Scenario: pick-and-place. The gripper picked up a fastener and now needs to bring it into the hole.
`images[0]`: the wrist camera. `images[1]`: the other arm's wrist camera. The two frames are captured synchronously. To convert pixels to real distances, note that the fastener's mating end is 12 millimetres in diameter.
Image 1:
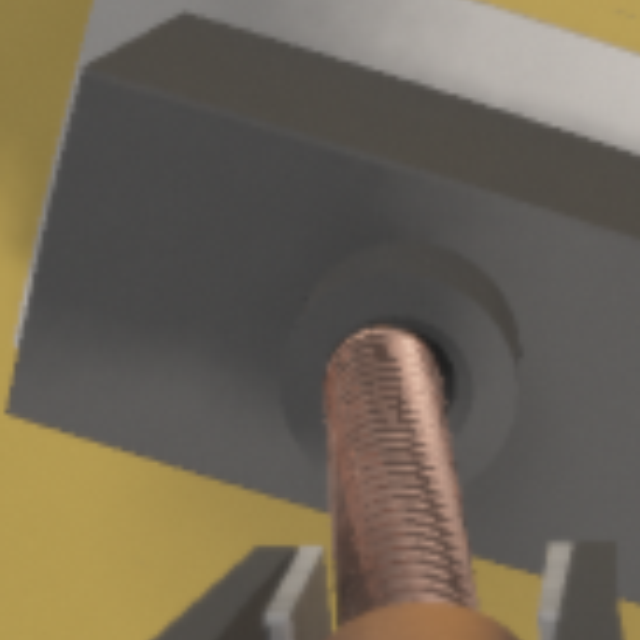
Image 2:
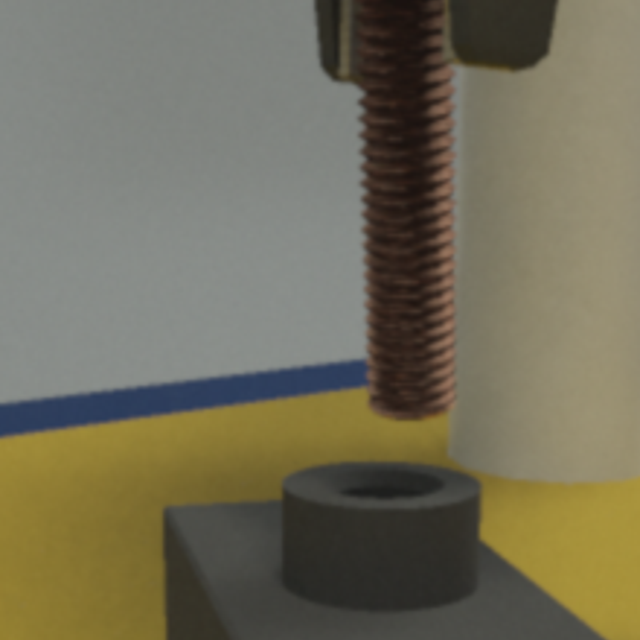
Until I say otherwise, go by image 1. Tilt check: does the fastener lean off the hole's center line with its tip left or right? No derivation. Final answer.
left
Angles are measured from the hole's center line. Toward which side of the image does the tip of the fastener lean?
Left
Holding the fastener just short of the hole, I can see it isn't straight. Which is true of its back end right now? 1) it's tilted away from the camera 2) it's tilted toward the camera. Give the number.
1
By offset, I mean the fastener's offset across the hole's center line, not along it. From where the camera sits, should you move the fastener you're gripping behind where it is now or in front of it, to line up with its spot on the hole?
Behind
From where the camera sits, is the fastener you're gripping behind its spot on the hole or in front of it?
In front
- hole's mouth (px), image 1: (397, 389)
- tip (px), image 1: (381, 377)
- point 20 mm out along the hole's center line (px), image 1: (380, 459)
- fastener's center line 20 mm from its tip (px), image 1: (392, 478)
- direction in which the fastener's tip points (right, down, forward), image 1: [-0.20, -0.49, 0.85]
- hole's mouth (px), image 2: (381, 483)
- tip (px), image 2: (411, 404)
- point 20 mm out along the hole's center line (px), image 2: (384, 330)
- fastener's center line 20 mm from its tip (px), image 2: (409, 255)
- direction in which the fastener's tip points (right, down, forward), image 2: [0.05, 0.88, 0.48]
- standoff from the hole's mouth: 0.0099 m
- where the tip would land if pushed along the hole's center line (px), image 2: (409, 478)
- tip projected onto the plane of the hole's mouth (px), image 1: (390, 346)
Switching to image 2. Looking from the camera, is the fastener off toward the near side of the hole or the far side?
Far side
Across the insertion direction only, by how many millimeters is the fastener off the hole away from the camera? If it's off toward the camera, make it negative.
+3.3 mm
